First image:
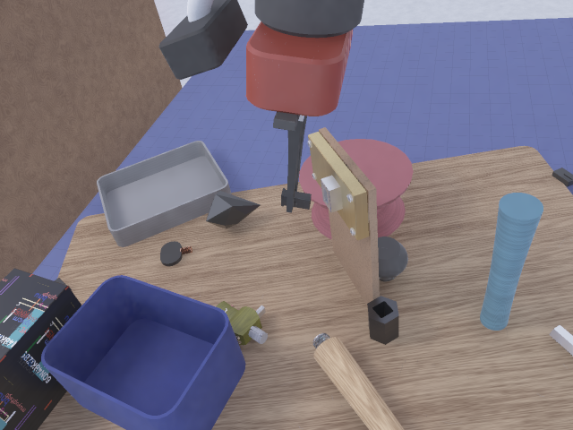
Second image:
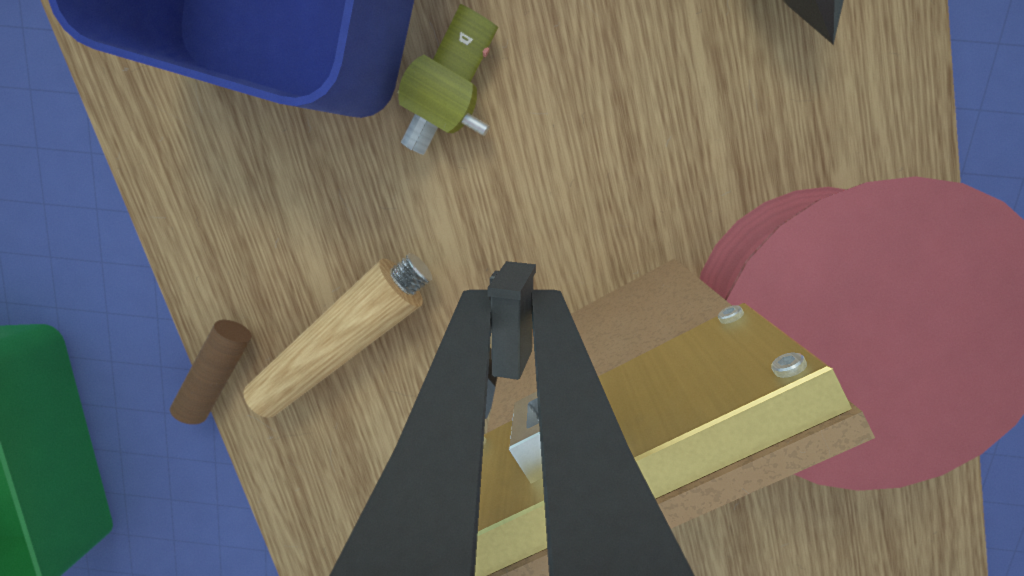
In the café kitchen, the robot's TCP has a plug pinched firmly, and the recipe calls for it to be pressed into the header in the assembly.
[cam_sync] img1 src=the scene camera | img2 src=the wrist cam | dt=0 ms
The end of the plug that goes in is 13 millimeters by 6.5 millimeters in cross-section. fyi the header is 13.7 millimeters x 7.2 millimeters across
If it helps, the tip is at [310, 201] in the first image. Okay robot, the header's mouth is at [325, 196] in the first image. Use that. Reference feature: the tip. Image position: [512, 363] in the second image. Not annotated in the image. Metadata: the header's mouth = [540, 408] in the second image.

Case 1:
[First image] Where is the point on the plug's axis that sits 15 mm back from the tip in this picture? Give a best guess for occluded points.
[291, 198]

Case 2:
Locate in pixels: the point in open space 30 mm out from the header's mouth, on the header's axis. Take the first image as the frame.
[289, 209]

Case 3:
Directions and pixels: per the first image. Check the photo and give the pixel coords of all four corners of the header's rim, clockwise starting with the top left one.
[323, 186], [326, 192], [328, 205], [324, 200]

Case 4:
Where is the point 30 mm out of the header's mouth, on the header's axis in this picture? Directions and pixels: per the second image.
[474, 301]

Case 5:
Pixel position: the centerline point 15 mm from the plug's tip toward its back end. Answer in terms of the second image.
[512, 305]

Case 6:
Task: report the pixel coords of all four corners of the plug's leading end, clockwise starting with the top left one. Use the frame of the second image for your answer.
[506, 347], [532, 350], [519, 381], [491, 376]

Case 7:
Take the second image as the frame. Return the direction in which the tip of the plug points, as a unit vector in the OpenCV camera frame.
[0.00, 0.90, 0.43]

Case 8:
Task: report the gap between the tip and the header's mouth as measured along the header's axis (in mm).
13

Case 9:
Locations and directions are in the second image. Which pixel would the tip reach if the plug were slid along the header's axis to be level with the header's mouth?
[540, 408]

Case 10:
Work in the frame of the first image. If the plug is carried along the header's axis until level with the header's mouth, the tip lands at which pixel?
[325, 196]

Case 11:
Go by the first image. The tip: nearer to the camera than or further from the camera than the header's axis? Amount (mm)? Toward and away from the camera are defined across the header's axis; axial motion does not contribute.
0 mm

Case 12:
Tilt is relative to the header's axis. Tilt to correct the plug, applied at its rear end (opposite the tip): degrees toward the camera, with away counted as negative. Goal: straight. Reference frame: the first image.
16°

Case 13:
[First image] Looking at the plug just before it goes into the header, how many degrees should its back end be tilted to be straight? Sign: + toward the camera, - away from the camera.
+16°

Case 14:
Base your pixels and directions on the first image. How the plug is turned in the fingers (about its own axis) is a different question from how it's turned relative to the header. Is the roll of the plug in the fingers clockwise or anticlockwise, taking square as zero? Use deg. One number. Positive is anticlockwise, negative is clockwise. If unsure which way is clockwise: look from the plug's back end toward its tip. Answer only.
-15

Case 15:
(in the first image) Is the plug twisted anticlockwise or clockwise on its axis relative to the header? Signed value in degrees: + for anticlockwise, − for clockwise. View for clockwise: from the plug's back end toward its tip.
-15

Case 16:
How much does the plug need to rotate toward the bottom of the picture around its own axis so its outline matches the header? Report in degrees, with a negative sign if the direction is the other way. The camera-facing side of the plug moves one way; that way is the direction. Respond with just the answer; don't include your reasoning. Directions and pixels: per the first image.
-15

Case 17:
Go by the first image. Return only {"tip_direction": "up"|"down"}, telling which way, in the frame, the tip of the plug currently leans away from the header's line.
{"tip_direction": "down"}

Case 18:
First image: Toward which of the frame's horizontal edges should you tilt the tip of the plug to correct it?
Toward the top edge

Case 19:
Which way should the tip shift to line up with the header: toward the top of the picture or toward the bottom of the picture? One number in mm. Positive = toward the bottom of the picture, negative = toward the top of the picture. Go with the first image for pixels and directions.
0
